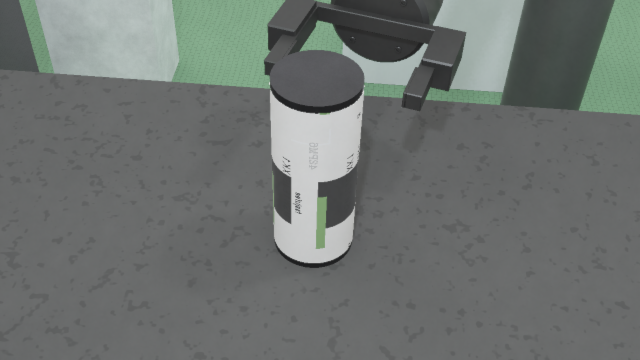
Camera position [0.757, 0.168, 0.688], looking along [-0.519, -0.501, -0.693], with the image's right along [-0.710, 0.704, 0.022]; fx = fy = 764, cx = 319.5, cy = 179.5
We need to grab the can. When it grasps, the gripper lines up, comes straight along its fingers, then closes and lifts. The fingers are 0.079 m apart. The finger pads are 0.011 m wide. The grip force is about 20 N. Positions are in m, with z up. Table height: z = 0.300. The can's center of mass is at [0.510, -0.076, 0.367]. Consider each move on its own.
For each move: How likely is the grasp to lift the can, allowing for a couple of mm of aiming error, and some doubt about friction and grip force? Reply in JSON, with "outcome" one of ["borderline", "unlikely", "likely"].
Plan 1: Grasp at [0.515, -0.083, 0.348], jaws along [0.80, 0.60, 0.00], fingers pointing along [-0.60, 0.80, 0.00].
{"outcome": "borderline"}
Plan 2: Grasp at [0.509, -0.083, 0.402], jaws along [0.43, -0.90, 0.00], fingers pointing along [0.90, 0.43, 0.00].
{"outcome": "likely"}
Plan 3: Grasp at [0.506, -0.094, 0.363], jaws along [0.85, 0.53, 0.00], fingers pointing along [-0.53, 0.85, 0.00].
{"outcome": "unlikely"}
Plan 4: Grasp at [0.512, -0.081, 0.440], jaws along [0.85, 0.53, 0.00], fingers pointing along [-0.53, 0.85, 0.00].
{"outcome": "unlikely"}
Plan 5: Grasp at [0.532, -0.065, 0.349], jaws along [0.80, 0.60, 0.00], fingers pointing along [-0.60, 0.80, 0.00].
{"outcome": "unlikely"}
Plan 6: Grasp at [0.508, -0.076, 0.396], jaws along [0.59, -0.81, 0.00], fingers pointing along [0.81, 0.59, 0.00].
{"outcome": "likely"}
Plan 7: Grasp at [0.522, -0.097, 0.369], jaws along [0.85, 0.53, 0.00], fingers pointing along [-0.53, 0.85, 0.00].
{"outcome": "unlikely"}
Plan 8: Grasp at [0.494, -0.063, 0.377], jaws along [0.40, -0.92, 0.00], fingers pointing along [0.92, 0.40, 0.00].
{"outcome": "unlikely"}
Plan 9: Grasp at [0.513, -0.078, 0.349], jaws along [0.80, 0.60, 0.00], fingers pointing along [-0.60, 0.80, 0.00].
{"outcome": "likely"}
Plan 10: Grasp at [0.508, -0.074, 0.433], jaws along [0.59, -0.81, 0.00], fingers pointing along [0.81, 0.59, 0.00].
{"outcome": "likely"}
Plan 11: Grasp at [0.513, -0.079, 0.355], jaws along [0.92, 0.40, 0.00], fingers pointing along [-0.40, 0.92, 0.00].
{"outcome": "likely"}
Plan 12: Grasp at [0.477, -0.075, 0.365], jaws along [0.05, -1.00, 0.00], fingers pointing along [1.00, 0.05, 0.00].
{"outcome": "unlikely"}
